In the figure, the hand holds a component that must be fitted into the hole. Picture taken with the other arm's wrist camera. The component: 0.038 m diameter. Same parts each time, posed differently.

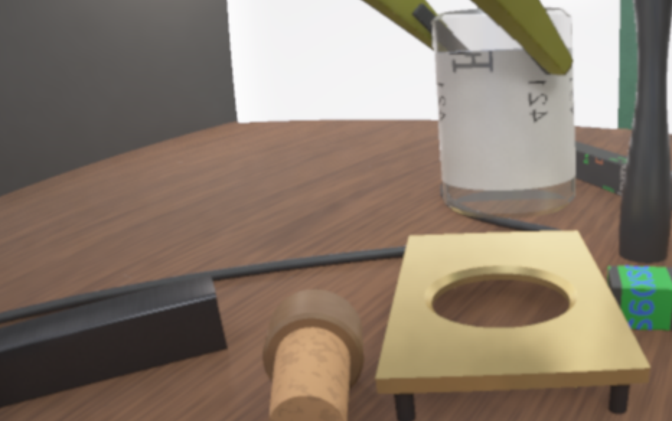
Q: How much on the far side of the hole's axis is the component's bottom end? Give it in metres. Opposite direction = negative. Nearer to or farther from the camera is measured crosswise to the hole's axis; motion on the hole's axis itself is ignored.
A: 0.0056
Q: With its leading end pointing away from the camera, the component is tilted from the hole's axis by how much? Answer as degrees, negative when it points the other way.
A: -1
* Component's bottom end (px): (509,202)
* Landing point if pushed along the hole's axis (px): (510,285)

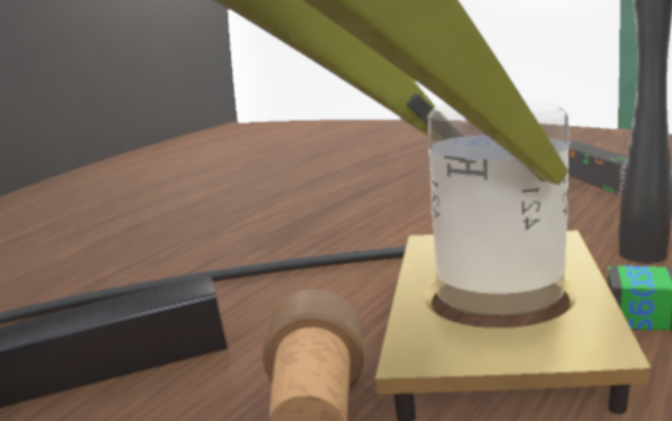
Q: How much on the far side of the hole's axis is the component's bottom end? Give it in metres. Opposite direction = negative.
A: 0.0000
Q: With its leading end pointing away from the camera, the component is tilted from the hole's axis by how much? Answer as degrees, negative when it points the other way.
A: 0
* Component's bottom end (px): (500,292)
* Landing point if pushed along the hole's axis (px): (500,293)

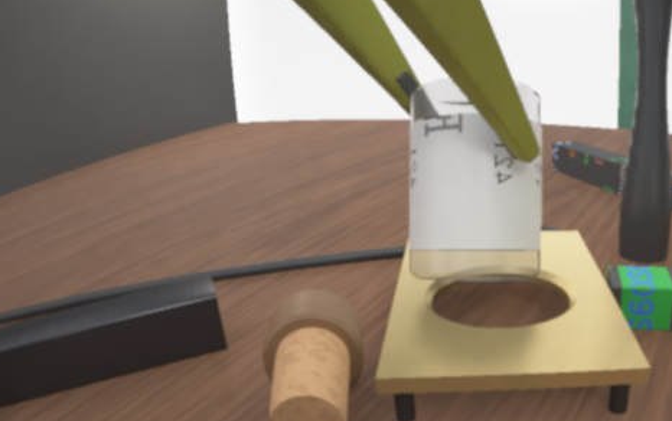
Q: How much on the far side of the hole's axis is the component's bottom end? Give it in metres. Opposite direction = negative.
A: -0.0030
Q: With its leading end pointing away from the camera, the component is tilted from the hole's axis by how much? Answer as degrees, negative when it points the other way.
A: -21
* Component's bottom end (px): (474,278)
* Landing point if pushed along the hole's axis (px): (475,297)

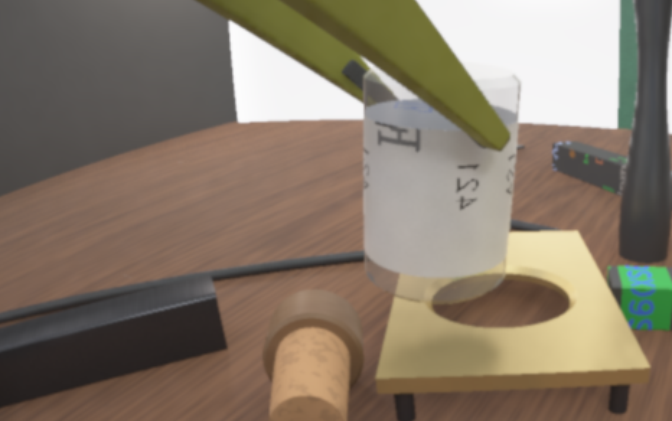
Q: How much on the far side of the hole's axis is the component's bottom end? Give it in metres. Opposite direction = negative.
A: -0.0121
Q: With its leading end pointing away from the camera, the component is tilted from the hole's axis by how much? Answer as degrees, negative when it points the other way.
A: 4
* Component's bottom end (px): (435,273)
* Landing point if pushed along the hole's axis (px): (437,313)

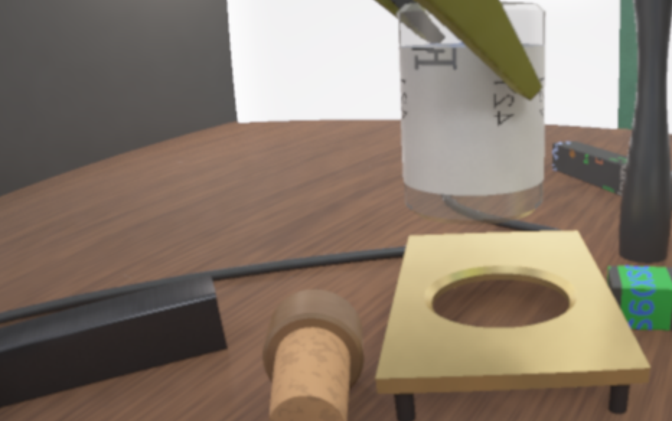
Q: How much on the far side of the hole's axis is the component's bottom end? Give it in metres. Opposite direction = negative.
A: -0.0029
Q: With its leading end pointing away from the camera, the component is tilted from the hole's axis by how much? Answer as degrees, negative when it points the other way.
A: 1
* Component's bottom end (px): (473,205)
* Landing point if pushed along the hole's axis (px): (476,297)

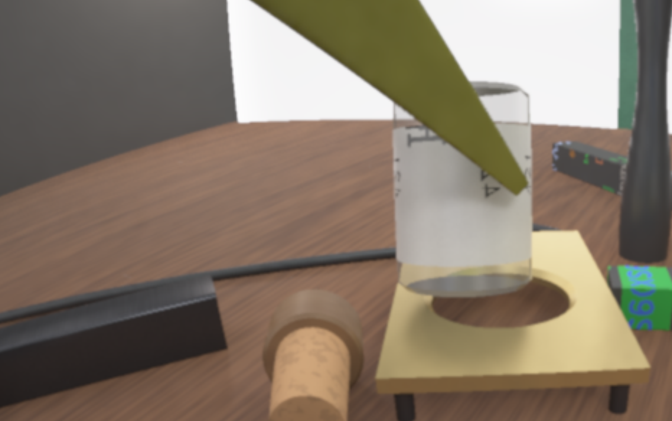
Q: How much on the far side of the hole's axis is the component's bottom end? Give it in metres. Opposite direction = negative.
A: -0.0066
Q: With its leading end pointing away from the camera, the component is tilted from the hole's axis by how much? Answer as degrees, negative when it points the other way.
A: -13
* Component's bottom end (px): (465,285)
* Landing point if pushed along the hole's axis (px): (465,303)

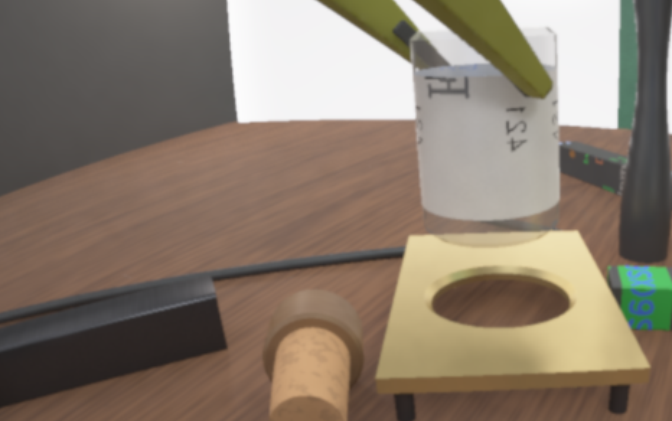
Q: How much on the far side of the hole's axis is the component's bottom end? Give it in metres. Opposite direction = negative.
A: -0.0014
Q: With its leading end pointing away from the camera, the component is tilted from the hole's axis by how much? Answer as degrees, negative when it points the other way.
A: 2
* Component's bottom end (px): (491,225)
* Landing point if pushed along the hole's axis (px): (492,295)

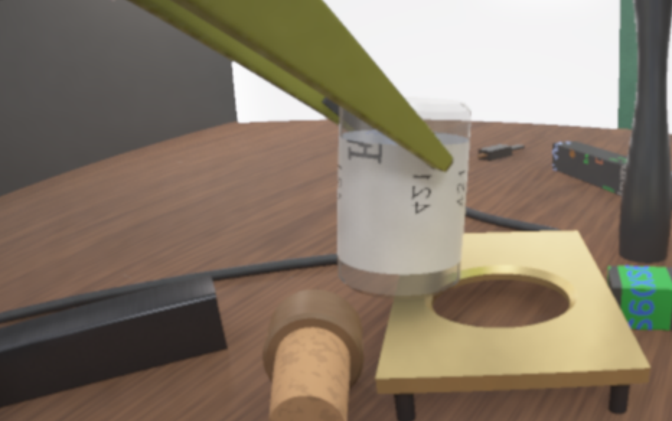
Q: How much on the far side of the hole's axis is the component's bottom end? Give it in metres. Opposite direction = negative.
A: 0.0100
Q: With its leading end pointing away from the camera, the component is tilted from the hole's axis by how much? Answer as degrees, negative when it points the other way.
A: -3
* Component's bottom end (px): (399,279)
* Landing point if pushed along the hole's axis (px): (399,285)
